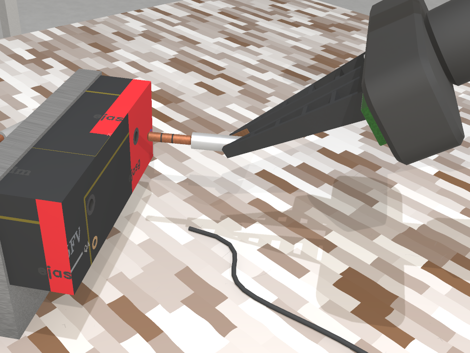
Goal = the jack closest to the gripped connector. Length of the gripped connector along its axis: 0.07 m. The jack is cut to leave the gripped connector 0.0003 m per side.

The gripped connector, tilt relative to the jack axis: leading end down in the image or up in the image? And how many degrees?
Down, 2.1°
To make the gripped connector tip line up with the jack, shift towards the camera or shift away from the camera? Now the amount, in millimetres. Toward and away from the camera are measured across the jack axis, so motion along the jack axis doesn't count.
Hard to tell from this view: probably between 1.0 mm away and 12.0 mm away. I'd look again from closer, or from another side.
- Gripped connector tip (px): (147, 136)
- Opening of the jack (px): (136, 136)
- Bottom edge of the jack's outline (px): (135, 141)
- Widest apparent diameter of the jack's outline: 10 px
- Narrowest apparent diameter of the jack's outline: 3 px
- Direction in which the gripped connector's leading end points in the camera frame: [-0.99, -0.10, 0.05]
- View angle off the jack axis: 73.5°
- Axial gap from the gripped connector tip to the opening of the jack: 9.2 mm
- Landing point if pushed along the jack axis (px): (134, 134)
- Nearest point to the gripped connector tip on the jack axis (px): (149, 138)
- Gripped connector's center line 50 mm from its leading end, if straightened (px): (220, 145)
